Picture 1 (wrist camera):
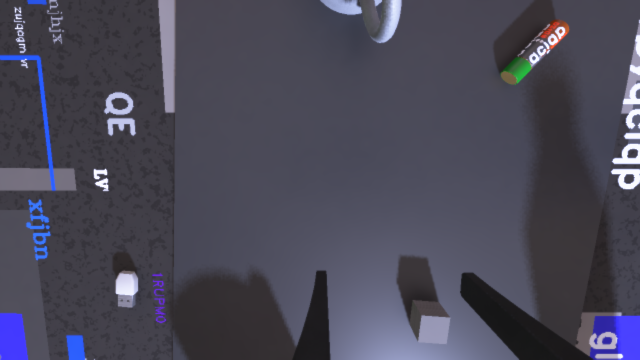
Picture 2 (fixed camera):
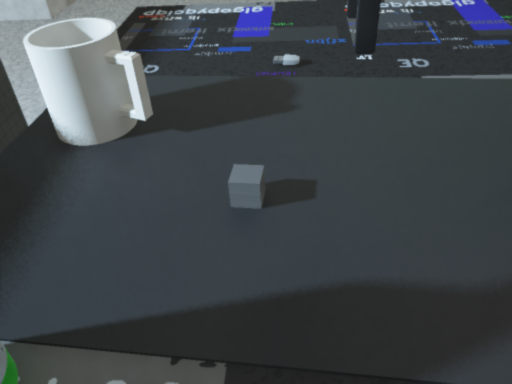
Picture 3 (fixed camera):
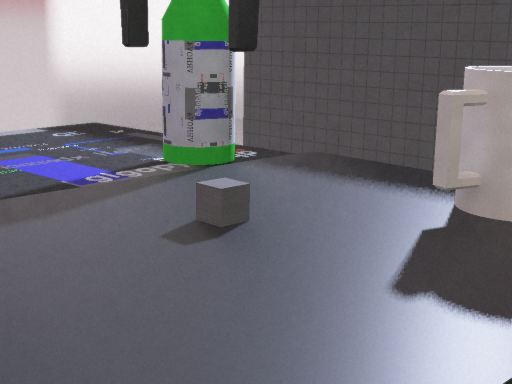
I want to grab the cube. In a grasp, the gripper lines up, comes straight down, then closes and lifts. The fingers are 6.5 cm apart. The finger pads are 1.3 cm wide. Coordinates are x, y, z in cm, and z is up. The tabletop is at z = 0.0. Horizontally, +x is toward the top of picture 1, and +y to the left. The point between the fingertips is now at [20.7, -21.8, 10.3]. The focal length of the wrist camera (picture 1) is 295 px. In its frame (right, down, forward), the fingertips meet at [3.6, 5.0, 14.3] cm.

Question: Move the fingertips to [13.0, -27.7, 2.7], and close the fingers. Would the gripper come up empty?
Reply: Yes.

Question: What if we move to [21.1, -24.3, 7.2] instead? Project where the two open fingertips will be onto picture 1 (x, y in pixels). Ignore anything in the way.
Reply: [369, 249] and [480, 251]
